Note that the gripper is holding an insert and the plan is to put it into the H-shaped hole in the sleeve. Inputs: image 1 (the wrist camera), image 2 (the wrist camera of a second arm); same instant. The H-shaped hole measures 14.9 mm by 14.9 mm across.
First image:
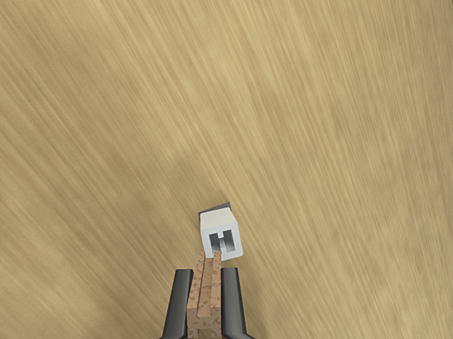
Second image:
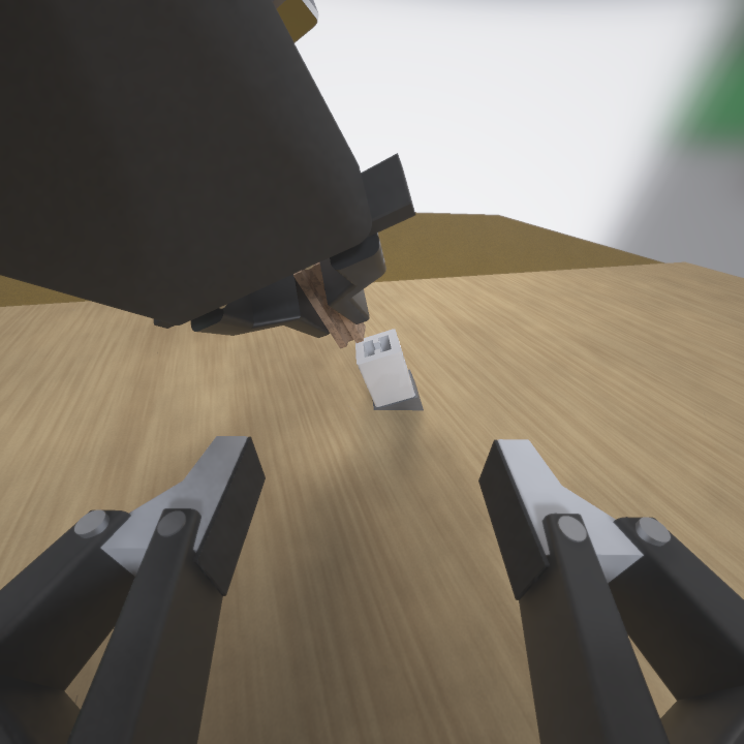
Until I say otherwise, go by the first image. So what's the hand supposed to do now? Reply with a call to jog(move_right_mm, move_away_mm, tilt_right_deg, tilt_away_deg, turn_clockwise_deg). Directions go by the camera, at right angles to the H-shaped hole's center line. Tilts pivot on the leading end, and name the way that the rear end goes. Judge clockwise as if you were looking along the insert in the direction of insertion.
jog(9.3, -4.3, 7, -1, -10)
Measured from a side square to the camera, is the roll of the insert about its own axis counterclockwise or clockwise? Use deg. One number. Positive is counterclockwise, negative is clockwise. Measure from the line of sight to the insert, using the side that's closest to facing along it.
7
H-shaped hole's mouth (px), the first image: [222, 242]
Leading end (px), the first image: [210, 261]
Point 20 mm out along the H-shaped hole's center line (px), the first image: [226, 258]
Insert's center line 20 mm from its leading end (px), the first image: [207, 284]
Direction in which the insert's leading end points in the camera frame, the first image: [-0.02, -0.13, 0.99]
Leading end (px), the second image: [353, 337]
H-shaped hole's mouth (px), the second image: [376, 345]
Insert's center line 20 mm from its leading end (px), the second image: [334, 305]
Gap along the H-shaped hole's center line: 11.6 mm
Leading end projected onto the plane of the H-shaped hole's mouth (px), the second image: [360, 355]
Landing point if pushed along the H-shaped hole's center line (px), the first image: [209, 252]
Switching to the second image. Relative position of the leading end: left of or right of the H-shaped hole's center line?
Left
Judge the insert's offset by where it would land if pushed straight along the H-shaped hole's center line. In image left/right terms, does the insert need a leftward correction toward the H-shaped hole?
No
